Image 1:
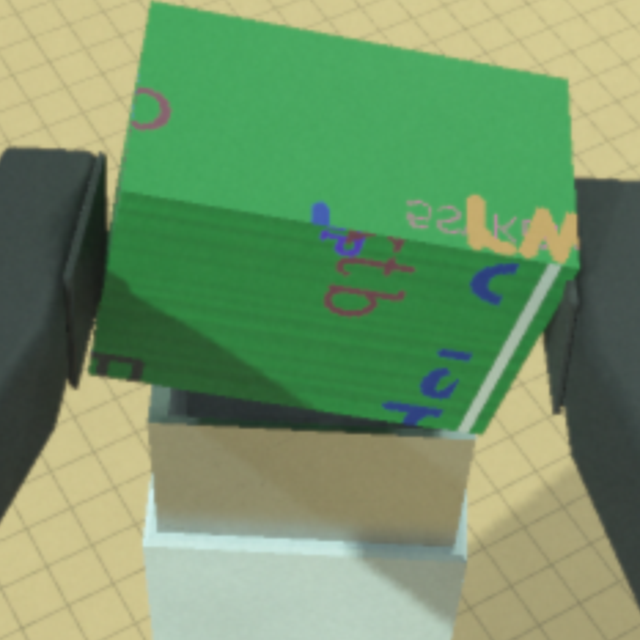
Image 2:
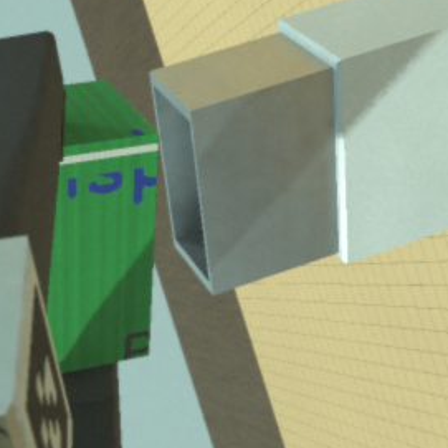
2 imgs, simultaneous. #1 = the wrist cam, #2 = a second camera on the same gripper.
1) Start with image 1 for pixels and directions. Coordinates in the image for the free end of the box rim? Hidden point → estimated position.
(315, 364)
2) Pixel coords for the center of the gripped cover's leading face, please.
(294, 314)
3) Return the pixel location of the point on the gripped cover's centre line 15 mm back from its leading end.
(326, 223)
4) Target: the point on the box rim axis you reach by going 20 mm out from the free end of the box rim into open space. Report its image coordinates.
(321, 243)
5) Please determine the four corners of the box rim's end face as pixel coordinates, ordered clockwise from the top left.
(163, 292), (473, 309), (475, 440), (146, 422)
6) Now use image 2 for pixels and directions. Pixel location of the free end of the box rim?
(181, 185)
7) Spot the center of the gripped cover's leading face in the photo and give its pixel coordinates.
(128, 218)
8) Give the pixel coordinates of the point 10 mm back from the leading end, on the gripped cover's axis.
(68, 228)
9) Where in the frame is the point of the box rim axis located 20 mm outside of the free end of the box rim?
(62, 223)
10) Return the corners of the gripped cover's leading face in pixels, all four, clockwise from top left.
(107, 79), (160, 132), (150, 355), (103, 285)
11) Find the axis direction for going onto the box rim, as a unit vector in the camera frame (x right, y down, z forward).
[0.94, -0.31, 0.14]
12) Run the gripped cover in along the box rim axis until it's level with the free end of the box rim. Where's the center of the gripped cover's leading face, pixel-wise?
(185, 200)
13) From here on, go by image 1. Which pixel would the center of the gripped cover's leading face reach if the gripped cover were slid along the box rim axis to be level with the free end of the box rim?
(292, 370)
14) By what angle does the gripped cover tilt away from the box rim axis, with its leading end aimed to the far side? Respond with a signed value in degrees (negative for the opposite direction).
+1
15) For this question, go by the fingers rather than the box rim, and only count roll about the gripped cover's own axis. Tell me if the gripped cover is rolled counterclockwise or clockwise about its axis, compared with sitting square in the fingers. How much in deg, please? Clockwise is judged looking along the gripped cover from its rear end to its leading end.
0°
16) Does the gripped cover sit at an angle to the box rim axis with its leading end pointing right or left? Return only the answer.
left
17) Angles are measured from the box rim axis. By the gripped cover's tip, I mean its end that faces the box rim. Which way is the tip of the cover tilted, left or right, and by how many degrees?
Left, 10 degrees
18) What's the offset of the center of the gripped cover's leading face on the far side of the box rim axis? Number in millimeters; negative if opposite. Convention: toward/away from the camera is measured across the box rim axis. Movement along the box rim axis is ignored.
-0.8
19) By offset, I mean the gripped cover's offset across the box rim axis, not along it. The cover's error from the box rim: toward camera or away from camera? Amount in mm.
Toward camera, 0.8 mm.
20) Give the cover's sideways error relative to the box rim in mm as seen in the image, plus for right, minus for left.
-2.3 mm
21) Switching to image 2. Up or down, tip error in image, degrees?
Down 8°
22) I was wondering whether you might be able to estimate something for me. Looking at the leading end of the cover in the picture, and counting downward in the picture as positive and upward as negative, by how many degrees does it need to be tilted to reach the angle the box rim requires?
-8°
